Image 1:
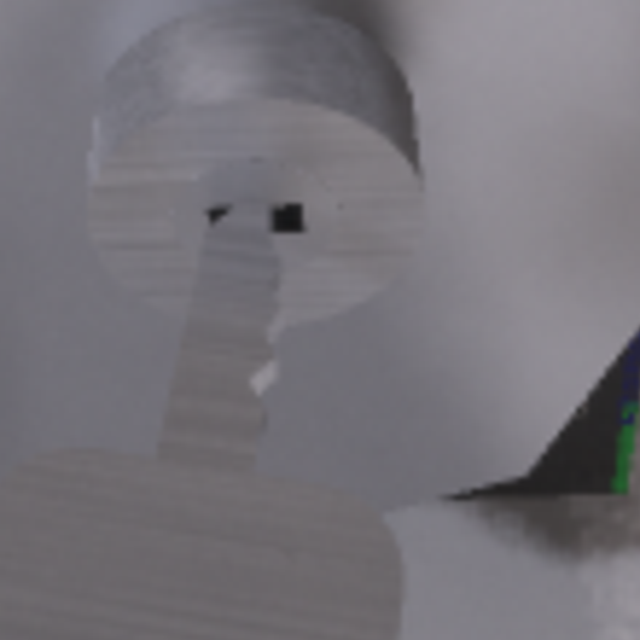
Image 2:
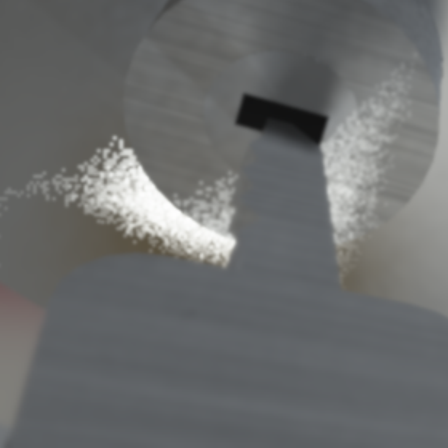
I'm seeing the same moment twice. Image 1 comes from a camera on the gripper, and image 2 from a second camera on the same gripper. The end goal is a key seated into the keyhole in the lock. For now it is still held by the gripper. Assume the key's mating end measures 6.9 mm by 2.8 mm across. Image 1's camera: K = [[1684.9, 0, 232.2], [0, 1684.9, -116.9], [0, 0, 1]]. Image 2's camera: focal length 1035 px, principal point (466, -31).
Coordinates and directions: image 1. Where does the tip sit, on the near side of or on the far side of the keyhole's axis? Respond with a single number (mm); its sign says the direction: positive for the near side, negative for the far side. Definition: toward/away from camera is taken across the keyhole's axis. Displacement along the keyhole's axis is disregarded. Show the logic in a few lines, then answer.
Image 1: tip at (258, 212), keyhole at (256, 219)
Image 2: tip at (274, 135), keyhole at (282, 120)
Let g be the gap along the axis, d the offset away from image 1's camera, and s the offset to the right in image 1
s ≈ 0.2 mm
In image 1 it looks -0.5 mm out along the axis: 0.75 g + 0.66 d = -0.5
In image 2 it looks 1.3 mm out along the axis: 0.53 g - 0.85 d - 0.02 s = 1.3
Solving: g = 0.4 mm, d = -1.3 mm
Final answer: 1.3
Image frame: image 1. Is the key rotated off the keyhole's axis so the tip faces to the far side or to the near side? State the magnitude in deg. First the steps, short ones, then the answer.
If it were straight, the key would be seen about 48° from end-on
It's seen about 54° from end-on
Its back end leans 54 - 48 = 6° to the far side, so its tip points to the near side
Final answer: 6 degrees to the near side
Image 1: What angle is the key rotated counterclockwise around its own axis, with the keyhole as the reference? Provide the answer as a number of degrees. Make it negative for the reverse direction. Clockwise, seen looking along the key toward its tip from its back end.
-3
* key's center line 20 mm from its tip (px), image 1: (210, 454)
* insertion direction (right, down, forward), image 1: [0.00, -0.60, 0.80]
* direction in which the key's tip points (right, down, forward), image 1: [0.17, -0.67, 0.72]
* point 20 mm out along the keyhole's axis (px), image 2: (230, 278)
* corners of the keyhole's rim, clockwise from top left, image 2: (243, 92), (329, 116), (319, 147), (234, 124)
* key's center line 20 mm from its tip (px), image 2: (282, 286)
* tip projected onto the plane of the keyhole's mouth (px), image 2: (275, 132)
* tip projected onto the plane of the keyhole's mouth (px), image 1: (258, 208)
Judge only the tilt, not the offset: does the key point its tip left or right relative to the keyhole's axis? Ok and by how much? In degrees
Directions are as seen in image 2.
10 degrees left
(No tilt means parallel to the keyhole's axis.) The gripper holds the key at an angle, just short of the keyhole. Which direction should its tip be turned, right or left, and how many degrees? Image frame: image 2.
Right, 10 degrees
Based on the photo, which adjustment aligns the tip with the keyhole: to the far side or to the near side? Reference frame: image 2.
near side
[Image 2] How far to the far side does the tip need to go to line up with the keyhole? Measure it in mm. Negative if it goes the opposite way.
-1.3
